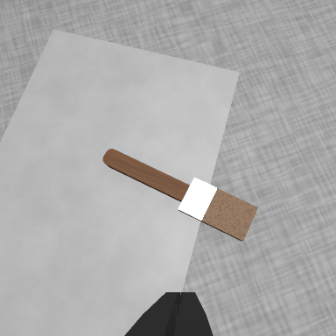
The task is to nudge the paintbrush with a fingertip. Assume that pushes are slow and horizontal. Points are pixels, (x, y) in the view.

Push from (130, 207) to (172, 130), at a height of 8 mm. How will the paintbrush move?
It slides, and turns clockwise by about 45° (seen from above).
